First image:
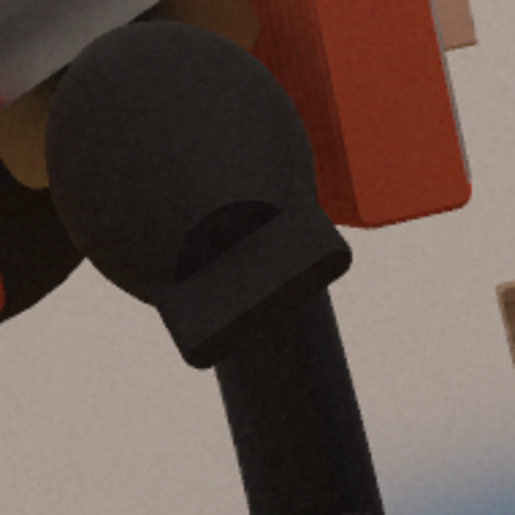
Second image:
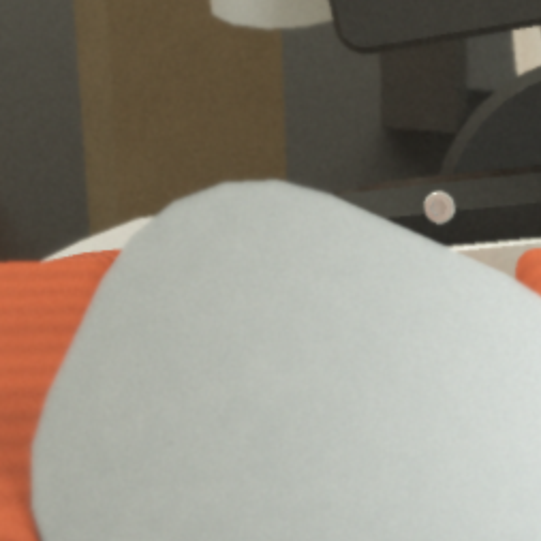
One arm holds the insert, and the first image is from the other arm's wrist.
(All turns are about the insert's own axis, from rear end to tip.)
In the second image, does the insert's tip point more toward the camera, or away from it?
Away

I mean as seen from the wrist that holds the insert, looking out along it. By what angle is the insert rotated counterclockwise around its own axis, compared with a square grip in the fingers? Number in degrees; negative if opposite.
-26
